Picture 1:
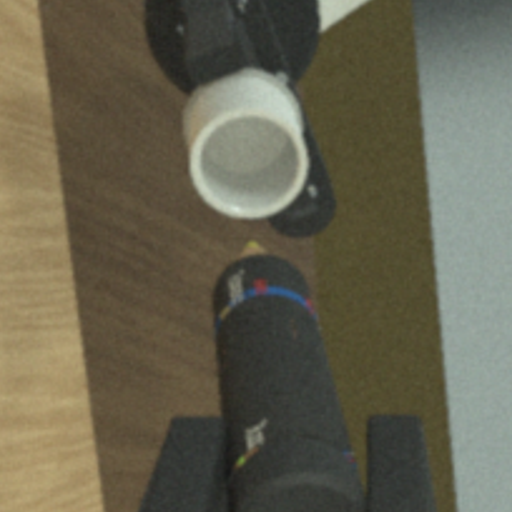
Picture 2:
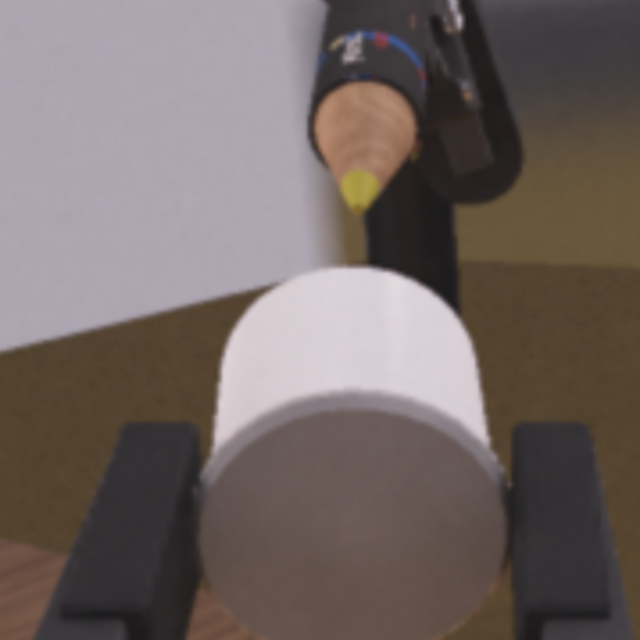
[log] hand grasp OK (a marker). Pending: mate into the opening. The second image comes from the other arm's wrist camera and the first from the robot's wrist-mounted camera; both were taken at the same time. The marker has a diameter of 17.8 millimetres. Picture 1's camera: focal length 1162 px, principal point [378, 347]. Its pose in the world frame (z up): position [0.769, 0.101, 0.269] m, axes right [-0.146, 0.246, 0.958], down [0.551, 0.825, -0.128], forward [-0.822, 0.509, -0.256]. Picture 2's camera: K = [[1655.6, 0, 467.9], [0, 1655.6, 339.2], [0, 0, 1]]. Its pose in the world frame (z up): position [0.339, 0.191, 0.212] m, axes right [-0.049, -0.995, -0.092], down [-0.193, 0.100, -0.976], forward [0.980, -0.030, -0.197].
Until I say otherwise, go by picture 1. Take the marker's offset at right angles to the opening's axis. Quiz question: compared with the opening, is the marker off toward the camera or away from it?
Toward it
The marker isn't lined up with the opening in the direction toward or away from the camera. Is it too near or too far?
Too near
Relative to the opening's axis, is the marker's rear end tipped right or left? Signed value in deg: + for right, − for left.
1
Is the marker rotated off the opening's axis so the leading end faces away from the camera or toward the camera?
Away
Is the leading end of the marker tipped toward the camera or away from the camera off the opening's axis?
Away
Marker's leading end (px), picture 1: [251, 246]
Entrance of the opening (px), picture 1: [249, 164]
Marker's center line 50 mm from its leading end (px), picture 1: [270, 351]
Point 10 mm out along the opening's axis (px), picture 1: [251, 179]
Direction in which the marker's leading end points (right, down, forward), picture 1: [-0.16, -0.43, 0.89]
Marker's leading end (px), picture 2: [357, 208]
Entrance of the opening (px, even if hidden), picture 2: [349, 380]
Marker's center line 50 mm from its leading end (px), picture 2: [370, 75]
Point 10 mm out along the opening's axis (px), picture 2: [348, 337]
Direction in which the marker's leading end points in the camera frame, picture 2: [0.02, 0.50, -0.86]
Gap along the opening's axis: 50.2 mm
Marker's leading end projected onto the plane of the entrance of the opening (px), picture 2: [365, 395]
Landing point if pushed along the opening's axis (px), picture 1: [239, 161]
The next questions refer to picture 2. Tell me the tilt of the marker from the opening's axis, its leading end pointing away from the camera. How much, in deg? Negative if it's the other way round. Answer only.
1
